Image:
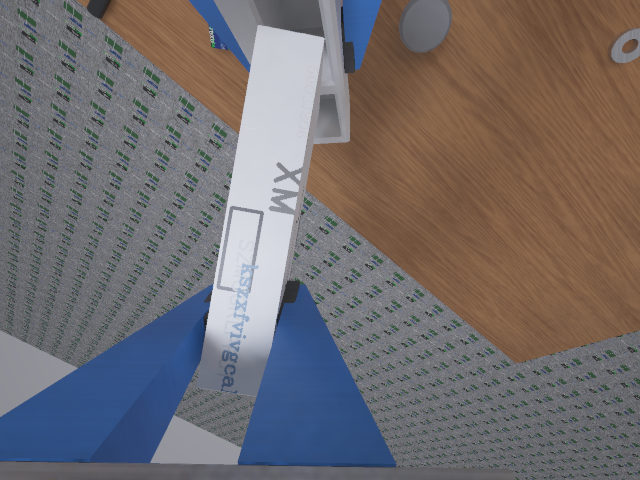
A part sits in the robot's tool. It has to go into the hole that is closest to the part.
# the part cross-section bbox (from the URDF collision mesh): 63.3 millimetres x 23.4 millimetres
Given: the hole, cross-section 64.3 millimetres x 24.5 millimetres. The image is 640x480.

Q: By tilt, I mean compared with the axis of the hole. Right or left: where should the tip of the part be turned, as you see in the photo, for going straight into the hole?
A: left
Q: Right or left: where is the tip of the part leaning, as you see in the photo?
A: right
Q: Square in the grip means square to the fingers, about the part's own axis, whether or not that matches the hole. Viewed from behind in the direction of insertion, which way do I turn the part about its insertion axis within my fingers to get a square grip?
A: Anticlockwise
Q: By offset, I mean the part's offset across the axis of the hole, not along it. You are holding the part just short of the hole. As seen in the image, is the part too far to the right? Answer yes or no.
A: No
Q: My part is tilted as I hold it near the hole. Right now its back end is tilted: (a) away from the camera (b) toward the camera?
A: a
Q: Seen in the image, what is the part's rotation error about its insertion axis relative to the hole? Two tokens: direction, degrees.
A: clockwise 10
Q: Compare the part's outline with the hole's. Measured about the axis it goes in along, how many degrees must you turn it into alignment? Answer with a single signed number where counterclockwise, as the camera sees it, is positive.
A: +10 degrees
